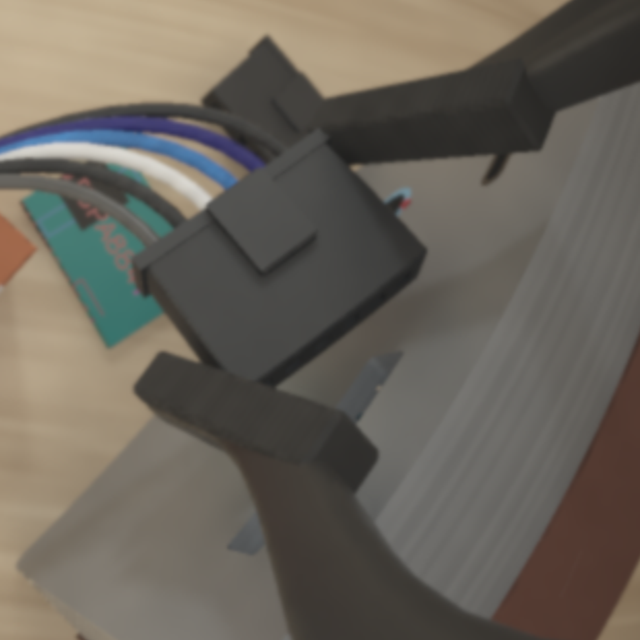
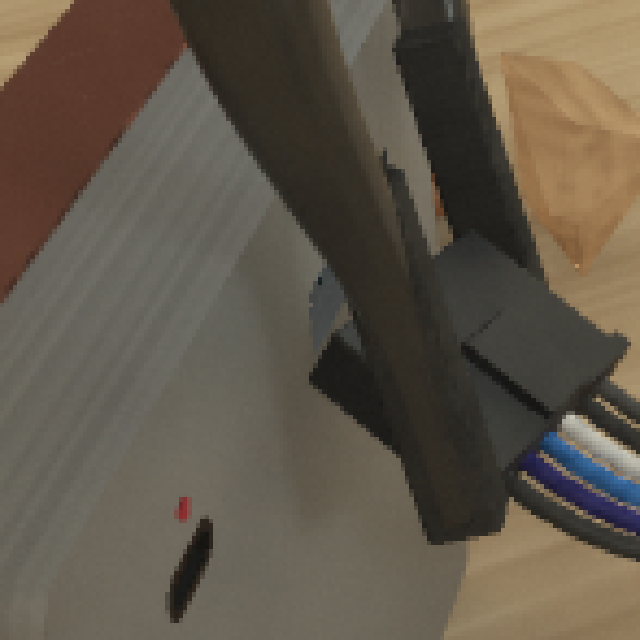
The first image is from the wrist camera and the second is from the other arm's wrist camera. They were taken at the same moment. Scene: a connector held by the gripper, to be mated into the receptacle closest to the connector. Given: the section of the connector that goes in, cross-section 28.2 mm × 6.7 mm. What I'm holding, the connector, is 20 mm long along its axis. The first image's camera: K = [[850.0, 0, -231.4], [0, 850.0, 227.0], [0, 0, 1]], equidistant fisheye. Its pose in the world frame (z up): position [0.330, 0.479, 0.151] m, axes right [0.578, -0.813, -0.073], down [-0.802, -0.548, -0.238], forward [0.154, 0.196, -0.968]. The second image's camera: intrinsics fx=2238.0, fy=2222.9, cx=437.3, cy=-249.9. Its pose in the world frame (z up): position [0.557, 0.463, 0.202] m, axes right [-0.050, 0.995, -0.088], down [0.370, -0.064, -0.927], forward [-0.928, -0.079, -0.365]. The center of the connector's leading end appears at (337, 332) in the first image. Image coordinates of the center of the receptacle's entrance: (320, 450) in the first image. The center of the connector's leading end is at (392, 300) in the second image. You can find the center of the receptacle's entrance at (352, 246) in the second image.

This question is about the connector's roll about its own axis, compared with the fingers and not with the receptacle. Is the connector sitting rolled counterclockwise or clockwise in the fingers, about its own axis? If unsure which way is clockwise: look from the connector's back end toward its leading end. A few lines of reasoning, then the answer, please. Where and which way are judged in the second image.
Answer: Across its leading end, its midline runs from (379, 324) to (405, 276)
Square in the fingers, that would run from (377, 325) to (408, 274)
So it's rolled about 8° counterclockwise
Final answer: Counterclockwise
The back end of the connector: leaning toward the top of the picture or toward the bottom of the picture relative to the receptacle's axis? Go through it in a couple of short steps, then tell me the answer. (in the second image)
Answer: Leading end at (392, 300)
20 mm back along its center line: (549, 427)
If it were straight, that would be at (587, 316)
The difference has a component of 113.8 px toward the bottom of the picture
At about 10.51 px/mm, that's 113.8 / 10.51 = 10.8 mm
Its back end leans asin(10.8 / 20) = 33° that way, so its leading end points toward the top of the picture
Final answer: Down
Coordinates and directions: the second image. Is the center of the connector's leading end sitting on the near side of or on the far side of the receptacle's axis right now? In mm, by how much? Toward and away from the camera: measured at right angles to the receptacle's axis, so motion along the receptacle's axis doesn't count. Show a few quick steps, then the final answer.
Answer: The second image: leading end at (392, 300), receptacle at (352, 246)
The first image: leading end at (337, 332), receptacle at (320, 450)
Let g be the gap along the axis, d the offset away from the second image's camera, and s the offset downward in the second image
s ≈ 5.1 mm
In the second image it looks 4.4 mm out along the axis: 0.96 g + 0.29 d = 4.4
In the first image it looks -10.0 mm across the axis (down is positive): 0.97 d - 0.22 s = -10.0
Solving: g = 7.3 mm, d = -9.2 mm
Final answer: Near side, 9.2 mm
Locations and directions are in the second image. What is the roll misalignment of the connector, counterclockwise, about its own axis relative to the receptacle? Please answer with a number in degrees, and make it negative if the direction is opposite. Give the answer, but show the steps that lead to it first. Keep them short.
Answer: Across its leading end, its midline runs from (379, 324) to (405, 276)
Matched to the receptacle, that would run from (381, 322) to (403, 278)
So it's rolled about 7° clockwise
Final answer: -7
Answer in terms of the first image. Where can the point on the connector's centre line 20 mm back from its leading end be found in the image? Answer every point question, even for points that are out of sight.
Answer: (233, 209)
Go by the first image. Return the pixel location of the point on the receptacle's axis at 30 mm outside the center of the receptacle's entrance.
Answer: (142, 254)
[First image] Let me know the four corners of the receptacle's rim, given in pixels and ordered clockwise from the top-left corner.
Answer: (370, 357), (406, 349), (255, 556), (224, 548)
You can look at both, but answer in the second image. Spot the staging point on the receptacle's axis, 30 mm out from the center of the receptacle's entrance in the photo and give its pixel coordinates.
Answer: (632, 268)
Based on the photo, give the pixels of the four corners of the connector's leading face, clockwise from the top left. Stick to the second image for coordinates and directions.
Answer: (332, 333), (472, 225), (446, 271), (305, 382)
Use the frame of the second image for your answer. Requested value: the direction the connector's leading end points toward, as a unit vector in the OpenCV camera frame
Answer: [-0.78, -0.54, 0.32]
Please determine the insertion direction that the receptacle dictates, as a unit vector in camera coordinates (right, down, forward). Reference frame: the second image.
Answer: [-0.96, -0.01, 0.27]
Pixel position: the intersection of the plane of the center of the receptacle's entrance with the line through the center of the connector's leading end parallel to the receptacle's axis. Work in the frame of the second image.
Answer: (322, 294)
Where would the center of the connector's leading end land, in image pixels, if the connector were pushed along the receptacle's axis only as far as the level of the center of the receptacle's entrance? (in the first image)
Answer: (376, 379)
